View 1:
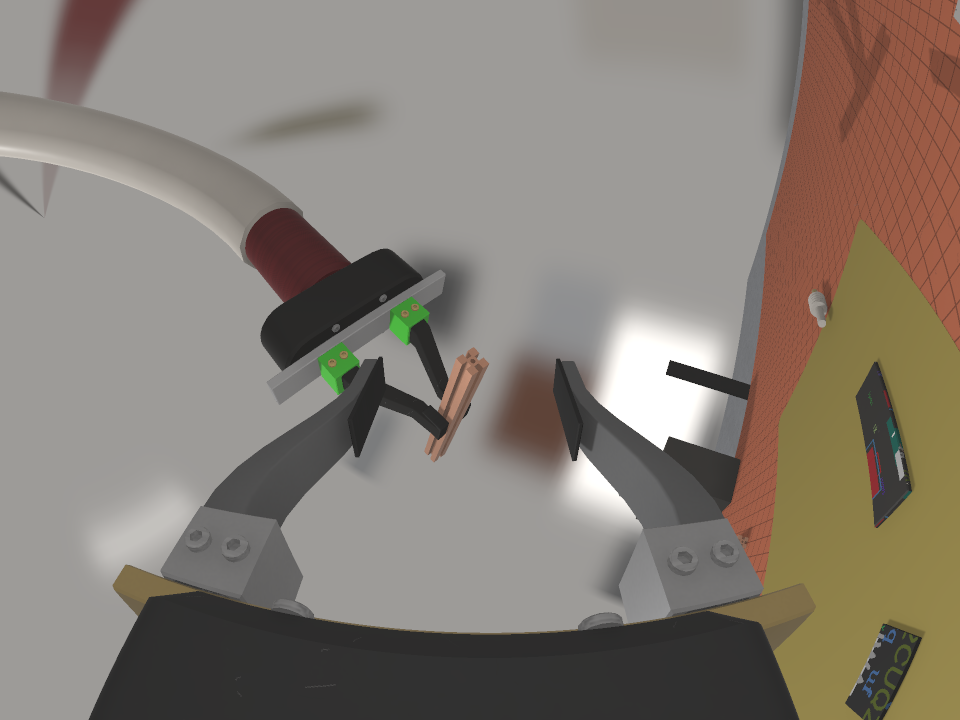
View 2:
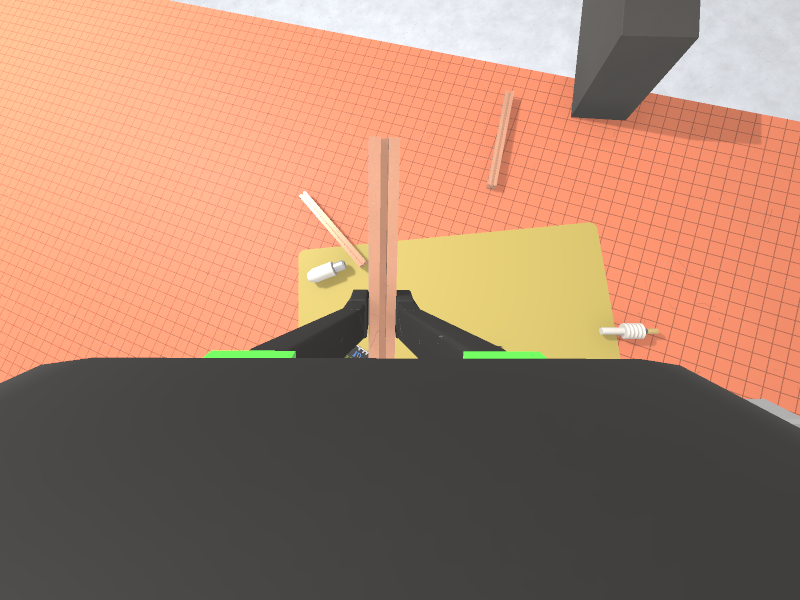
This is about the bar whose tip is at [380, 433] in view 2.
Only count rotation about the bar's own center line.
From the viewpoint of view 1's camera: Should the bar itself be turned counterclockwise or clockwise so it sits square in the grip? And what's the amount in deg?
counterclockwise, 4°
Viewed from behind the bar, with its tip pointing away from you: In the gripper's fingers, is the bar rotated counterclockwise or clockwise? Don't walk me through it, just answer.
counterclockwise
